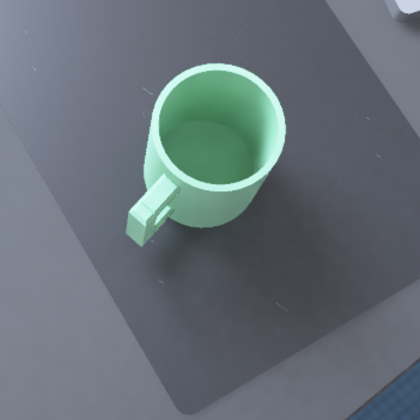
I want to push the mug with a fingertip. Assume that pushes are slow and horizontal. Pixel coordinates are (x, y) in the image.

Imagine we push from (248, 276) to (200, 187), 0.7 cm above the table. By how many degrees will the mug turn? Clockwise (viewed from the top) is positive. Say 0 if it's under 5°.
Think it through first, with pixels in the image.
In the image, it goes mostly up.
The center of mass is at (200, 161). Projected to the push's height, it's at (195, 176).
The push's line passes through the center of mass.
Pushing up, through the center of mass, slides it with almost no turn.
Answer: 0
